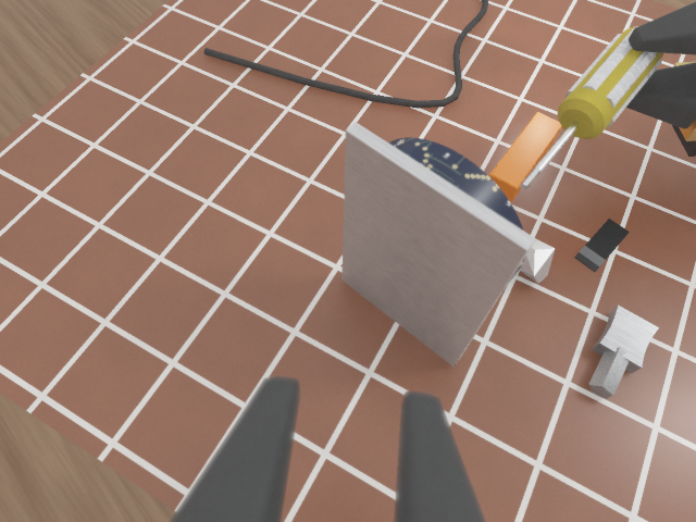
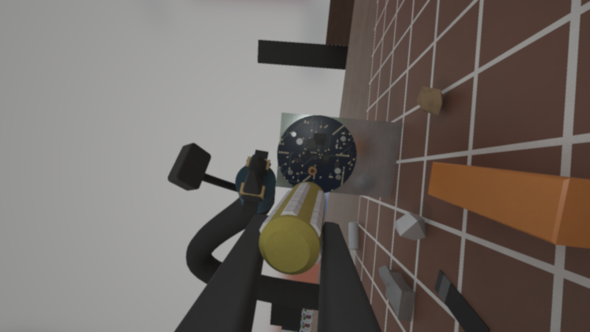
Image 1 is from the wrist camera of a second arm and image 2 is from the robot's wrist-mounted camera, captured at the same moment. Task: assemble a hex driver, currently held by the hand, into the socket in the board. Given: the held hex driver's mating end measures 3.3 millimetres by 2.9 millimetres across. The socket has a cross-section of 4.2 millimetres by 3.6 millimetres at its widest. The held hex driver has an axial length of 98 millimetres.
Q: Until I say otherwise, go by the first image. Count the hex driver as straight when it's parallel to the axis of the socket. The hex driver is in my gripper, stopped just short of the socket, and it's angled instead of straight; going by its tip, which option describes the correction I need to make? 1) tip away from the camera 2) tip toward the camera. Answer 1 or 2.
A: 2

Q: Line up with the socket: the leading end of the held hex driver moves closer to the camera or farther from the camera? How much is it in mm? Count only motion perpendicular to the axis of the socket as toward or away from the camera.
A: 0.6 mm closer

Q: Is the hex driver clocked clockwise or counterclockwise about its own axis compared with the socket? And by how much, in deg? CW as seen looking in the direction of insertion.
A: Unclear from this view: probably between 35° clockwise and 14° counterclockwise. A closer look or another angle would help.
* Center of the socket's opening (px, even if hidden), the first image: (479, 221)
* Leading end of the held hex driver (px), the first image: (523, 187)
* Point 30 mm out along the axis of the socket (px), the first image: (521, 175)
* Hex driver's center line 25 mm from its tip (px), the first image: (557, 147)
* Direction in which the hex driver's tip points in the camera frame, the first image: [-0.65, 0.70, -0.29]
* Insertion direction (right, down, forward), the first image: [-0.65, 0.65, -0.38]
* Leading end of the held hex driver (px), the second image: (314, 182)
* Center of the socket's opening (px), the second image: (312, 170)
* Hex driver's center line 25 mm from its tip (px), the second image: (310, 191)
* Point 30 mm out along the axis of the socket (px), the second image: (312, 178)
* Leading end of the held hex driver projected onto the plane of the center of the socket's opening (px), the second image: (313, 175)
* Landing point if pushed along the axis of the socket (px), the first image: (487, 229)
